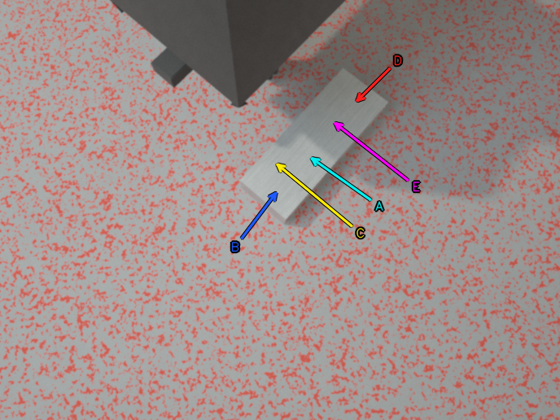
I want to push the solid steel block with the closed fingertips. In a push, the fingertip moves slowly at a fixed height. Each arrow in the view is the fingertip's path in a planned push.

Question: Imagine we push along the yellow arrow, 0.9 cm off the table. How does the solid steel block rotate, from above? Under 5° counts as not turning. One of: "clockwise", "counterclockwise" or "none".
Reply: clockwise
